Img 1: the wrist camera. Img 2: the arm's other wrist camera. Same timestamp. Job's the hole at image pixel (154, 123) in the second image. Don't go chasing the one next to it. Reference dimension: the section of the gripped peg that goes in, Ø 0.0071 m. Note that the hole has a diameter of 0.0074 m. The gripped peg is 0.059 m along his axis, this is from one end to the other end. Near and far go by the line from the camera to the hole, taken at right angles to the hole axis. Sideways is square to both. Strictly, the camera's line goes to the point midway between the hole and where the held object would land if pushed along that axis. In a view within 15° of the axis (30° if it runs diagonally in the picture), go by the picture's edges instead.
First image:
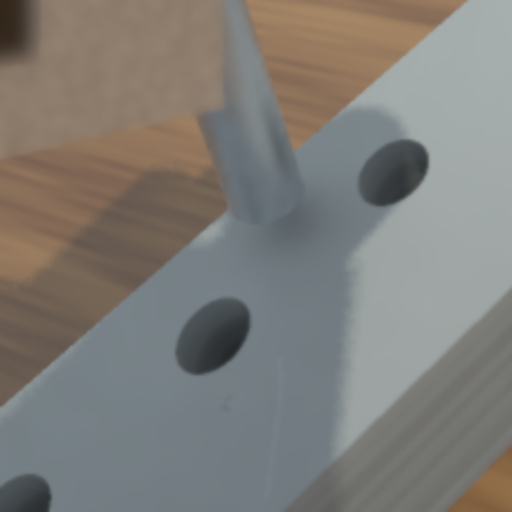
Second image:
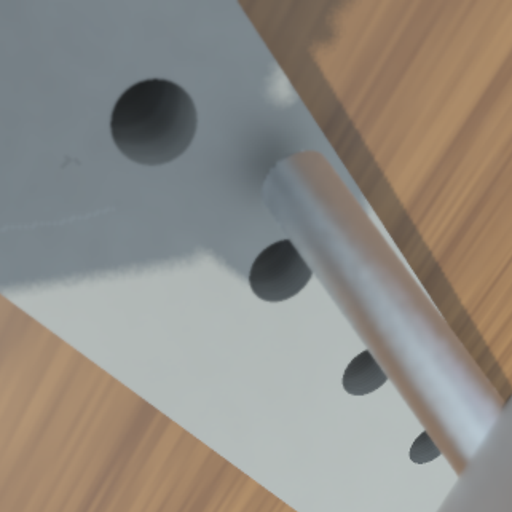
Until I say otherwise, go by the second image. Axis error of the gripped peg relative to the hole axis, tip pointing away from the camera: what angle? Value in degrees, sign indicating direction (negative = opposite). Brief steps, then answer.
If it were straight, the gripped peg would be seen about 41° from end-on
It's seen about 56° from end-on
Its rear end leans 56 - 41 = 15° farther from the camera, so its tip points closer to the camera
Answer: -15
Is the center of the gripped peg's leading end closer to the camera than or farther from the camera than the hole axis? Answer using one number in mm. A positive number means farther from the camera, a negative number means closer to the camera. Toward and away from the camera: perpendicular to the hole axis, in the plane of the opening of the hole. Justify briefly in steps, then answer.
The second image: tip at [290, 175], hole at [154, 123]
The first image: tip at [268, 199], hole at [213, 335]
Let g be the gap along the axis, d the offset away from the second image's camera, and s the offset to the right in the second image
s ≈ 6.0 mm
In the second image it looks 10.1 mm out along the axis: 0.57 g + 0.82 d - 0.05 s = 10.1
In the first image it looks 4.8 mm out along the axis: 0.7 g - 0.08 d + 0.71 s = 4.8
Solving: g = 2.1 mm, d = 11.3 mm
Answer: 11.3
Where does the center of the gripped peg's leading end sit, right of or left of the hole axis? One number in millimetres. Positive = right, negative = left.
6.0
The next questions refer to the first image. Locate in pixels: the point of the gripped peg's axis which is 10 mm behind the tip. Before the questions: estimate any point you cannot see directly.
[243, 126]
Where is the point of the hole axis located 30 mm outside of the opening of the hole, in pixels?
[6, 148]
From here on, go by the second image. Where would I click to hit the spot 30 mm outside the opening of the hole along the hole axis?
[335, 342]
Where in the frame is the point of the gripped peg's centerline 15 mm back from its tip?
[380, 299]
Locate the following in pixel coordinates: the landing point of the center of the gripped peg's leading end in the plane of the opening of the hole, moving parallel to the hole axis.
[280, 163]
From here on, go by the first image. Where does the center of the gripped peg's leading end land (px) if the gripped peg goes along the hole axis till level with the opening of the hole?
[278, 211]
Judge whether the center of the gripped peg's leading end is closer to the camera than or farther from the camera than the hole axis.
farther
